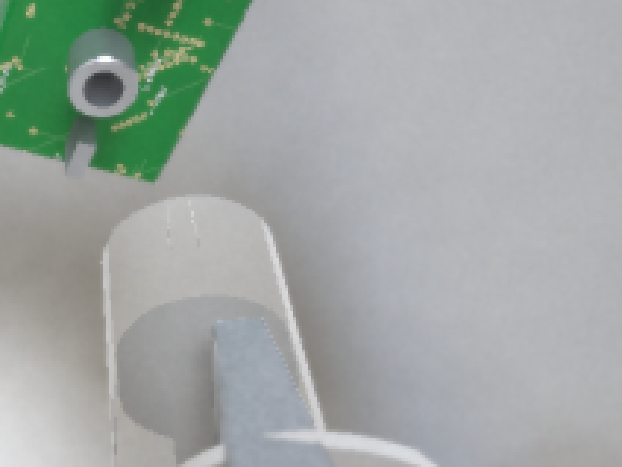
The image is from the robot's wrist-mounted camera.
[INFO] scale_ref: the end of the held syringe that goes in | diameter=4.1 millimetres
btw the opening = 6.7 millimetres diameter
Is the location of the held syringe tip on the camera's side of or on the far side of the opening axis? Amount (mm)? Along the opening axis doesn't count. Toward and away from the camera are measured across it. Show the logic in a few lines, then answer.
Tip at (177, 205), opening at (103, 89)
Gap along the axis ≈ 21.7 mm
Pushed straight in, it lands at (164, 119)
Its miss has a component of 38.2 px away from the camera
Scale that way ≈ 5.09 px/mm
Offset = 38.2 / 5.09 = 7.5 mm
Answer: 7.5 mm to the far side
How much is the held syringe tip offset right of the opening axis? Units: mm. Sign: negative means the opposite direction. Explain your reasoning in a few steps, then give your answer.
Tip at (177, 205), opening at (103, 89)
Gap along the axis ≈ 21.7 mm
Pushed straight in, it lands at (164, 119)
Its miss has a component of 56.7 px right
Scale that way ≈ 6.15 px/mm
Offset = 56.7 / 6.15 = 9.2 mm
Answer: +9.2
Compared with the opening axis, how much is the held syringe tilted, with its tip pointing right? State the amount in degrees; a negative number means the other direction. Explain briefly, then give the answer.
Tip at (177, 205)
30 mm back along its center line: (204, 369)
If it were straight, that would be at (204, 369)
The difference has a component of 0.0 px left
At about 8.37 px/mm, that's 0.0 / 8.37 = 0.0 mm
Its tail end leans asin(0.0 / 30) = 0° that way
Answer: 0
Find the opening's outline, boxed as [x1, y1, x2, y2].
[82, 71, 124, 107]
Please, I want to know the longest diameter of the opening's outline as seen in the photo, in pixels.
42
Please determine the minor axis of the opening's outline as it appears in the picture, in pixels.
35
